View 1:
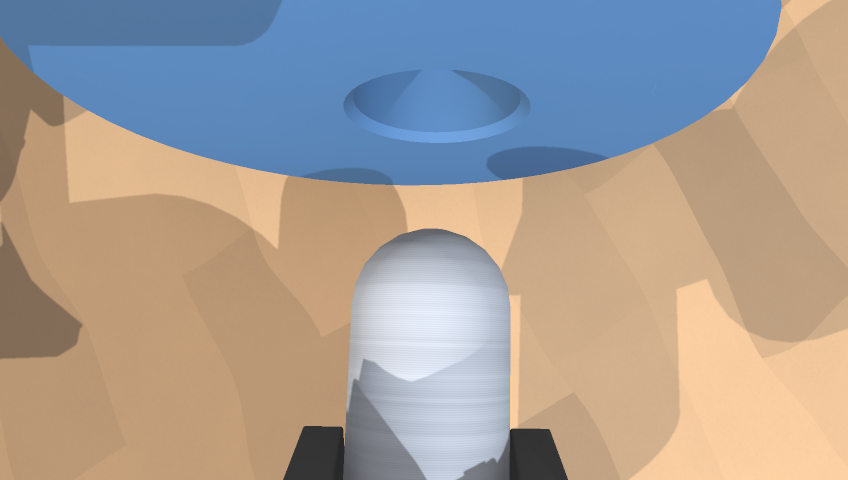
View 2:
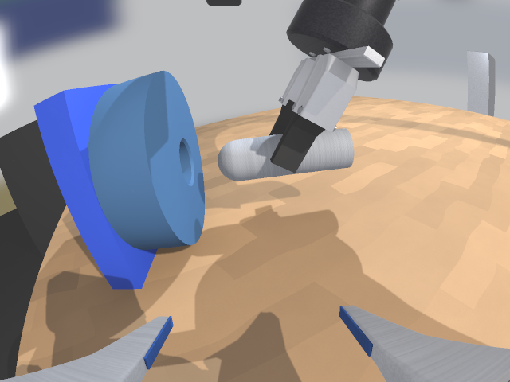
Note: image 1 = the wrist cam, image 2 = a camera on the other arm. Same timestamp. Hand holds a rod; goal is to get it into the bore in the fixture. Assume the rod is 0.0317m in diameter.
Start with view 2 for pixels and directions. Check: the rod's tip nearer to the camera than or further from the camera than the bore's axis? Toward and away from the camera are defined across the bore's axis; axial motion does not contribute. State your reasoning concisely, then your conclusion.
View 2: tip at [218, 163], bore at [187, 162]
View 1: tip at [432, 231], bore at [436, 111]
Let g be the gap along the axis, d the offset away from view 2's camera, and s the offset downward in view 2
s ≈ 4.8 mm
In view 2 it looks 23.3 mm out along the axis: 0.97 g + 0.26 d = 23.3
In view 1 it looks -0.5 mm across the axis (right is positive): 0.95 d - 0.32 s = -0.5
Solving: g = 23.7 mm, d = 1.1 mm
=> further

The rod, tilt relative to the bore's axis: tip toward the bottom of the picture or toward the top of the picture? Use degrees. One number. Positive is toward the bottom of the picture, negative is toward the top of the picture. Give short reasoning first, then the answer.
Tip at [218, 163]
50 mm back along its center line: [283, 154]
If it were straight, that would be at [282, 153]
The difference has a component of 1.6 px toward the bottom of the picture
At about 1.3 px/mm, that's 1.6 / 1.3 = 1.2 mm
Its tail end leans asin(1.2 / 50) = 1° that way, so its tip points toward the top of the picture
=> -1

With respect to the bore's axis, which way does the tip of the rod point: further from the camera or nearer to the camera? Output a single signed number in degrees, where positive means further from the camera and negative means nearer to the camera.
1

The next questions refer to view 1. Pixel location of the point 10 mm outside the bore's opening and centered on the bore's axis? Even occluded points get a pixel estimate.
[436, 158]

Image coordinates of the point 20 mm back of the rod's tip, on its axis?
[430, 329]

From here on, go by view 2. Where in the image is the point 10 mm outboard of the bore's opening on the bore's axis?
[199, 160]

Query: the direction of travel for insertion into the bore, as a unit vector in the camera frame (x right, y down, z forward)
[-0.99, 0.15, 0.01]

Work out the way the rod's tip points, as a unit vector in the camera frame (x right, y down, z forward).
[-0.99, 0.13, 0.02]

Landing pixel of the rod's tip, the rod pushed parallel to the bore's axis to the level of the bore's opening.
[188, 168]

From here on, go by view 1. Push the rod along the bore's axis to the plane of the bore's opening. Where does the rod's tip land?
[434, 120]
